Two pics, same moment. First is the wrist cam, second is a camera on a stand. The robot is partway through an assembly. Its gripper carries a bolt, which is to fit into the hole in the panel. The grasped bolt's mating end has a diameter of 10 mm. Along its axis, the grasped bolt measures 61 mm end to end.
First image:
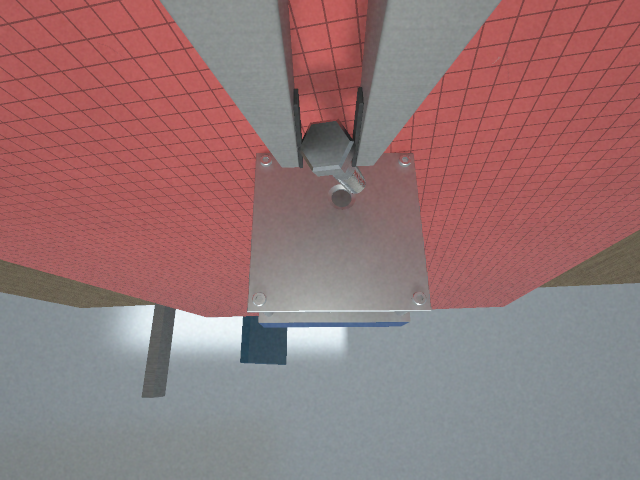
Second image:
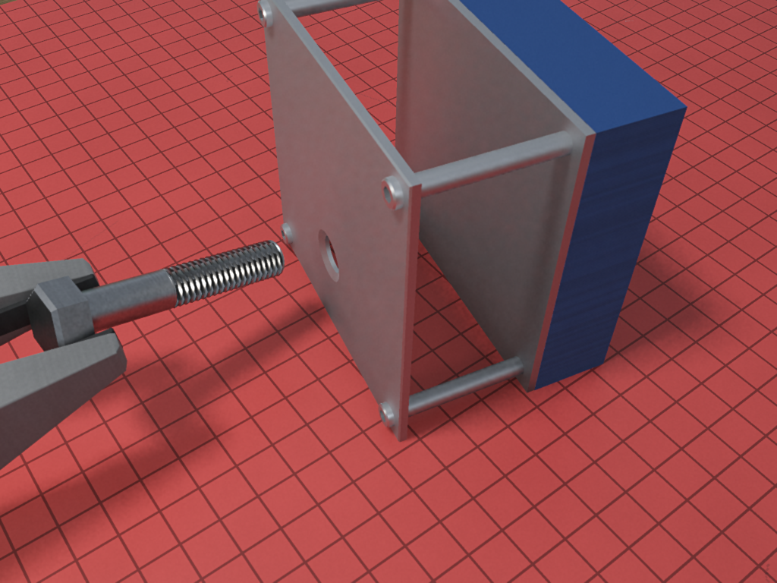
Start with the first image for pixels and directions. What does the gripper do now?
Tilt the bolt's back end 12 degrees to the right and 20 degrees further from the camera, pivoting on its tip. Move the bolt 5 mm to the left and 1 mm nearer to the camera. Then guide it straight in.
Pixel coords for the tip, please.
[355, 183]
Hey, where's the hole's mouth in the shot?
[341, 196]
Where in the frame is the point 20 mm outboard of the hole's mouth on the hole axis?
[345, 176]
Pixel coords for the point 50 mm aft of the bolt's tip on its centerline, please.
[332, 154]
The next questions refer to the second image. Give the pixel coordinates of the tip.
[273, 257]
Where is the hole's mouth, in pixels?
[328, 255]
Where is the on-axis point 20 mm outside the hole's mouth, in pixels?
[255, 278]
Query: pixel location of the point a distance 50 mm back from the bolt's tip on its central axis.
[92, 310]
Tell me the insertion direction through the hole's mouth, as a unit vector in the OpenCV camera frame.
[0.91, -0.30, 0.30]
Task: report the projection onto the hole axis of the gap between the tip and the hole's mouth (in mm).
13 mm
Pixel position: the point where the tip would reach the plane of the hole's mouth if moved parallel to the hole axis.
[320, 243]
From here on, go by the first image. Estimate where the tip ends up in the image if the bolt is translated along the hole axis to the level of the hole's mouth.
[352, 196]
